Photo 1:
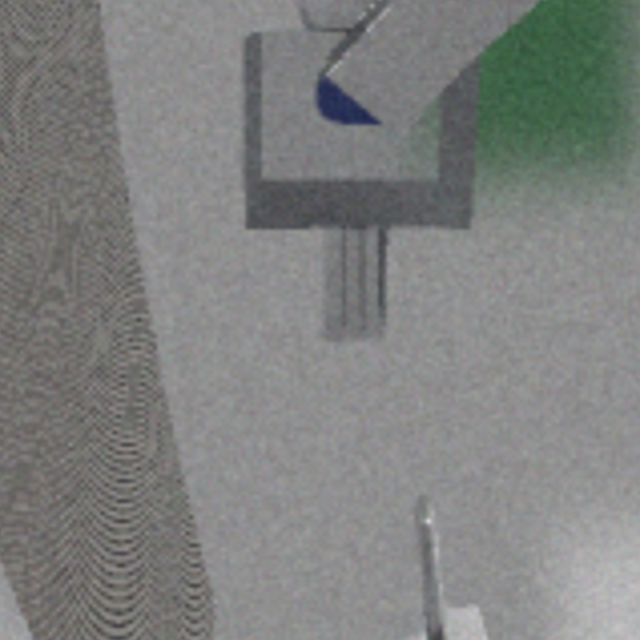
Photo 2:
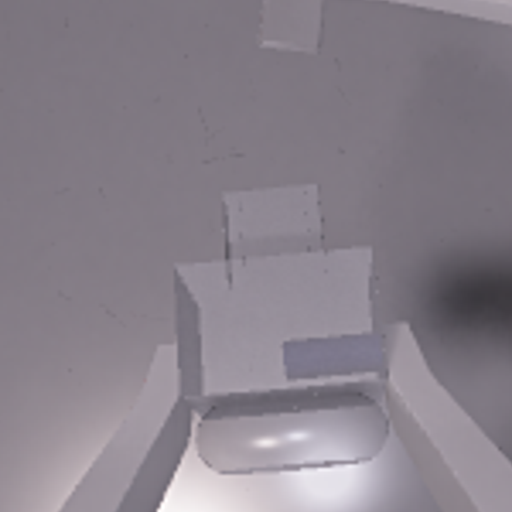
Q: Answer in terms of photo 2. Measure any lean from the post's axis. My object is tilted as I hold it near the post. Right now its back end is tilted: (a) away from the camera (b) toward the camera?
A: b

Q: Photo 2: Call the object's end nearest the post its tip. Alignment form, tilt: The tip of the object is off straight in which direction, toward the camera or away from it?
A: The tip is off straight by 8° away from the camera.

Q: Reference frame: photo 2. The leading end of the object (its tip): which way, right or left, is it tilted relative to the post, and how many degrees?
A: Left, 10°

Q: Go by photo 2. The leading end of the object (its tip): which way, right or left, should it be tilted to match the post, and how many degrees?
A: Right, 10°

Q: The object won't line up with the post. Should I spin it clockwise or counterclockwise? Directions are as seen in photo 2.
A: Spin it 7° clockwise.

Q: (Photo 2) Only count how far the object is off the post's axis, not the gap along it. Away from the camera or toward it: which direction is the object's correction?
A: Toward the camera.
